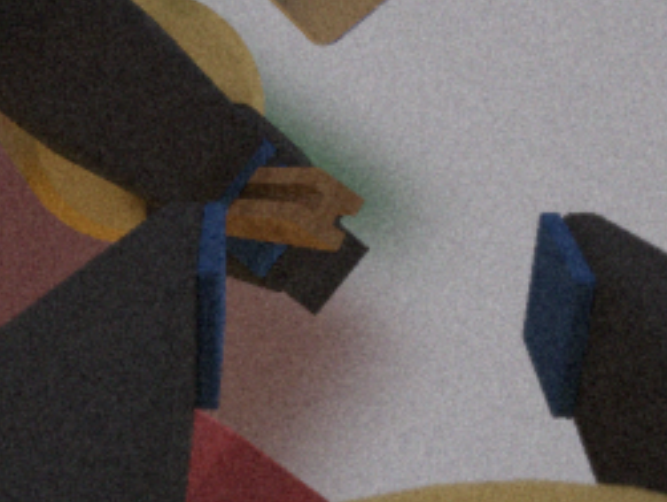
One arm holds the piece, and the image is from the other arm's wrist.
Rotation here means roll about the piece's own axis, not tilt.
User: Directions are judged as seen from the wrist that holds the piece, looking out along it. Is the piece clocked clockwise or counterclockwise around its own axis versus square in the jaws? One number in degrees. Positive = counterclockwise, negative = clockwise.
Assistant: -4

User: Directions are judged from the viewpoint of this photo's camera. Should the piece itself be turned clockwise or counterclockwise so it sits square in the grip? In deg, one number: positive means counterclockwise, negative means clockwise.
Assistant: -4
